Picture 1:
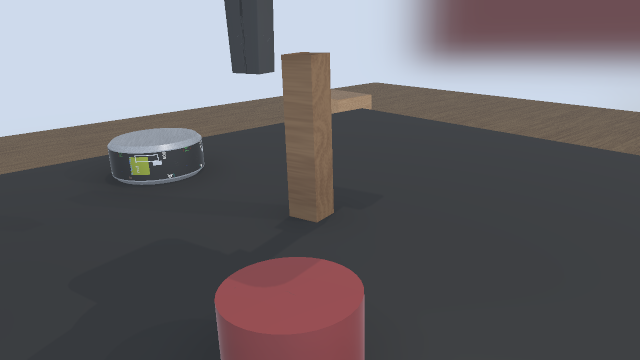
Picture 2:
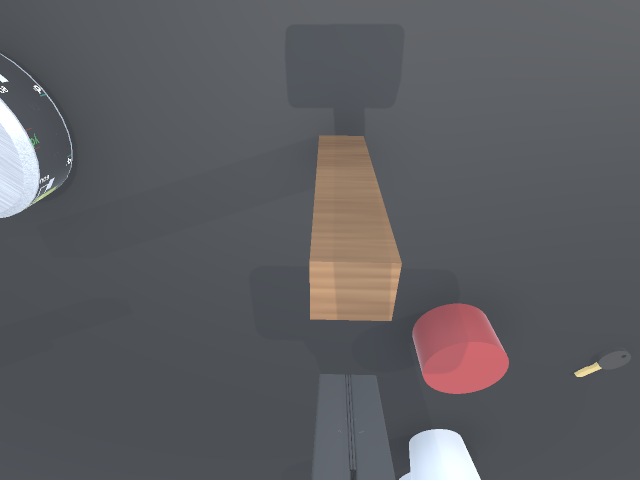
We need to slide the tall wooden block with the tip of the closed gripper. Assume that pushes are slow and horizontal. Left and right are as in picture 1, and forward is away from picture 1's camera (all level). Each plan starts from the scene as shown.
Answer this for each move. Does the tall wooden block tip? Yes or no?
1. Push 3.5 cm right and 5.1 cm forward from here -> Yes
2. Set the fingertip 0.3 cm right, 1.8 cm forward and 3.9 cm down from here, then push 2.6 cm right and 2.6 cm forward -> Yes
